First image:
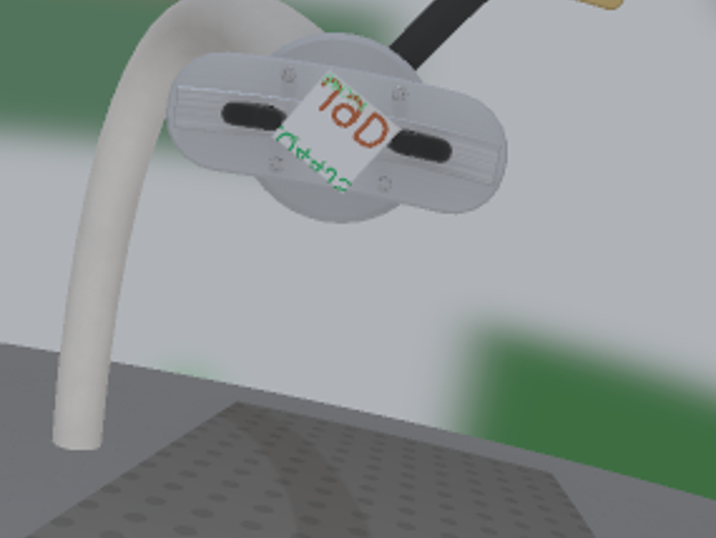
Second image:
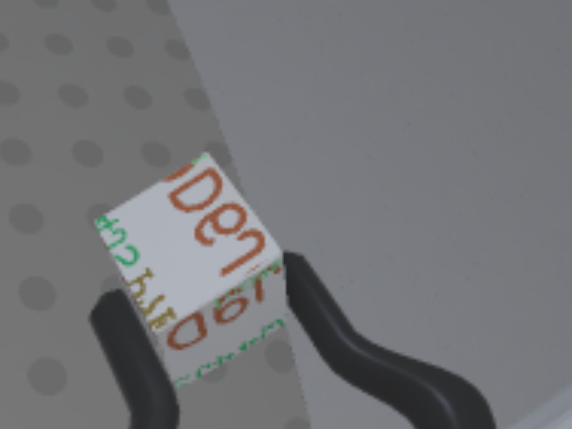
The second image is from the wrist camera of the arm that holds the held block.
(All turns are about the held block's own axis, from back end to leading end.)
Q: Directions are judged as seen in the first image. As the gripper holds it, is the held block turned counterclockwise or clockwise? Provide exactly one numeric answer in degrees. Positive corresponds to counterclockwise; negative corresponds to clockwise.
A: -31
